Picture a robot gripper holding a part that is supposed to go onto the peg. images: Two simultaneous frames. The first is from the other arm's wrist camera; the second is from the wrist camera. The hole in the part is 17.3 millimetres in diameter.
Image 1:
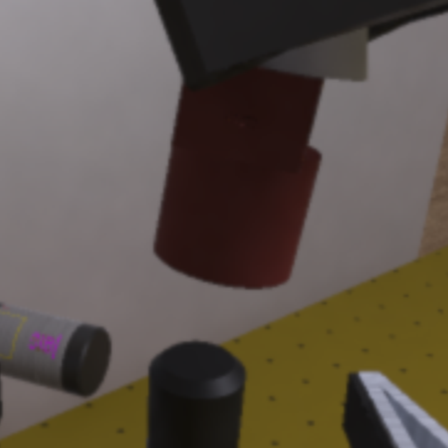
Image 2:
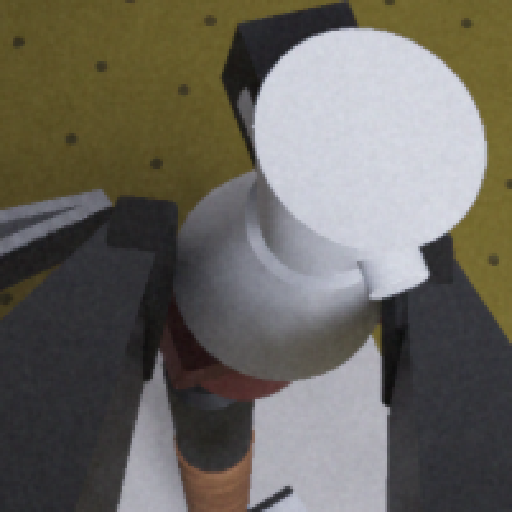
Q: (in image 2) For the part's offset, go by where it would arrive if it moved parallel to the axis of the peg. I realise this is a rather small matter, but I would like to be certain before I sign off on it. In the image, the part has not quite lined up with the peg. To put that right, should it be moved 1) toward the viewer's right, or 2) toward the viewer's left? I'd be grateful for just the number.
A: 2
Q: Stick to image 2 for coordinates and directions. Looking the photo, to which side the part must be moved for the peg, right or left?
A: Left
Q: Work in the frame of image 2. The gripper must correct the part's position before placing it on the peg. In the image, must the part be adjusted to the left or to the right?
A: To the left
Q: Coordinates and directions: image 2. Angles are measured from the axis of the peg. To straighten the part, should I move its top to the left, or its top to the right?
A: Top to the left
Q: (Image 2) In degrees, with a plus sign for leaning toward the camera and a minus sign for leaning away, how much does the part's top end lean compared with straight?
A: +4°
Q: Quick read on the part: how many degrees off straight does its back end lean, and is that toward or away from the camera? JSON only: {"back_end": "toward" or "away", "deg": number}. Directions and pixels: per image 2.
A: {"back_end": "toward", "deg": 4}
